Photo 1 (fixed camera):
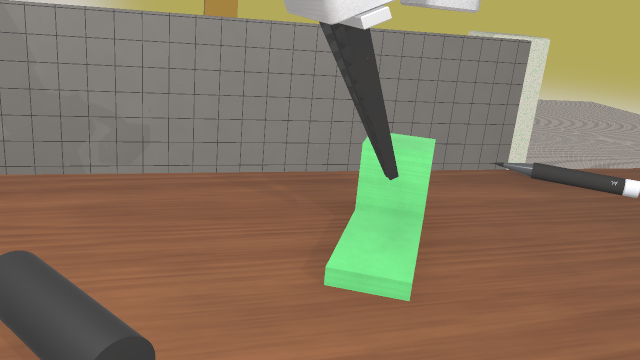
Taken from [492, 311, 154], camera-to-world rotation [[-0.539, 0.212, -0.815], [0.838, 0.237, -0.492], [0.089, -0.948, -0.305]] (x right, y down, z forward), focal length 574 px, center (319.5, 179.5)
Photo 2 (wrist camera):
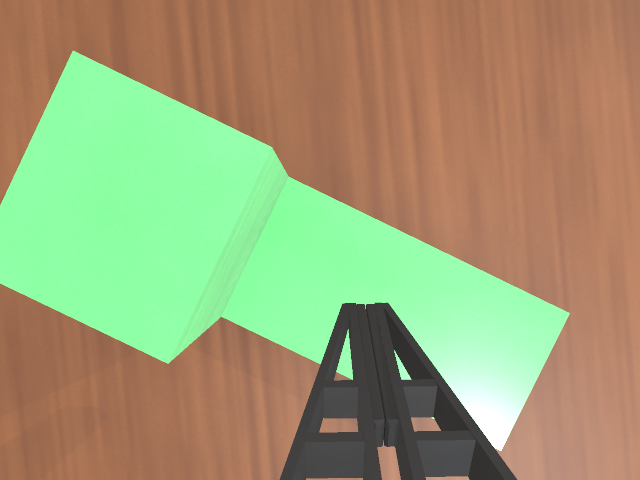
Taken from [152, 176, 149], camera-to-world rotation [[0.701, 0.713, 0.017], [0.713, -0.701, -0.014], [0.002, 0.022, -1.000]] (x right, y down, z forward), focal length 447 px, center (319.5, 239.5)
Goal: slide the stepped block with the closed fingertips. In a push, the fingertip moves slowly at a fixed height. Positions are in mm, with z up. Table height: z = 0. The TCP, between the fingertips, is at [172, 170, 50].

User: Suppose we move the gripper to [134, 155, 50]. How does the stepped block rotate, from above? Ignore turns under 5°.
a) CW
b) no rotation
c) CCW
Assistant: b

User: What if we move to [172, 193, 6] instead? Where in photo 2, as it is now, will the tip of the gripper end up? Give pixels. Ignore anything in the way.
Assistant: [400, 236]

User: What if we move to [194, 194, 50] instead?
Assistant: [507, 307]

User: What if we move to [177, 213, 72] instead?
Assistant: [573, 181]

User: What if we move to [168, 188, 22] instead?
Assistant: [389, 241]
